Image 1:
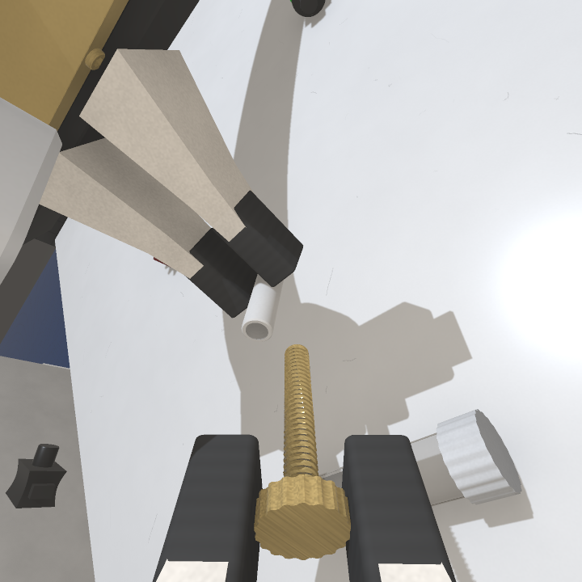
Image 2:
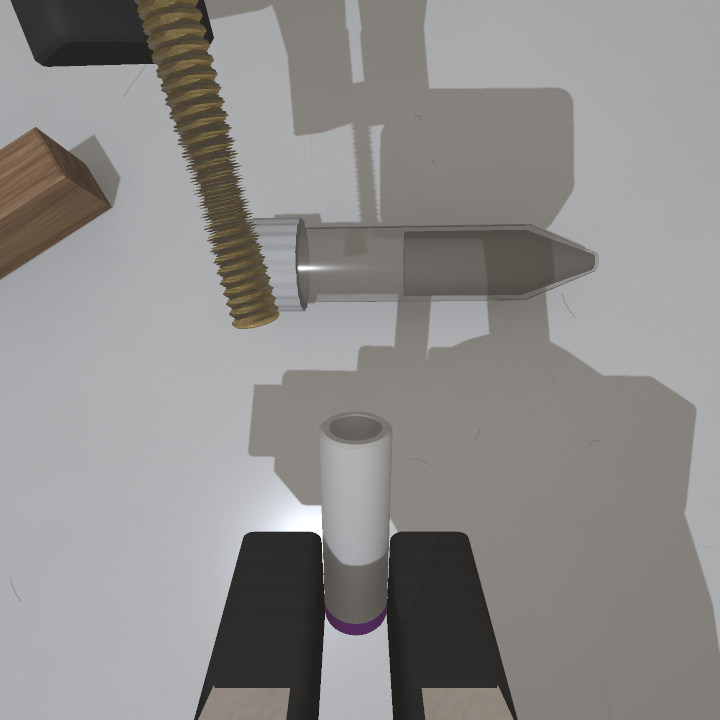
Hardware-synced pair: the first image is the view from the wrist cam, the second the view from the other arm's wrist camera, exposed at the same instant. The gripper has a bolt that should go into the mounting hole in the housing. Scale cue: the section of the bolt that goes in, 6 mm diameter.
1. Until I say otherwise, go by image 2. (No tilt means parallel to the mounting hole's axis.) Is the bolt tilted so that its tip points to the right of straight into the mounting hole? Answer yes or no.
yes
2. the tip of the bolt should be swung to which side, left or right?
left
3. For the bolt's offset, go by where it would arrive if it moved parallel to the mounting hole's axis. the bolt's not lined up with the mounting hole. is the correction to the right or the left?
to the right
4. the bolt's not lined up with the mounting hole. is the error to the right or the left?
to the left
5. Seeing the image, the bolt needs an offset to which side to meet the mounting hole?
The right
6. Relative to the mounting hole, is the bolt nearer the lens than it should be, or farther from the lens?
Farther
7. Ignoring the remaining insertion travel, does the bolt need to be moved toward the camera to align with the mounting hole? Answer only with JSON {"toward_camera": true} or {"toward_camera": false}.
{"toward_camera": true}
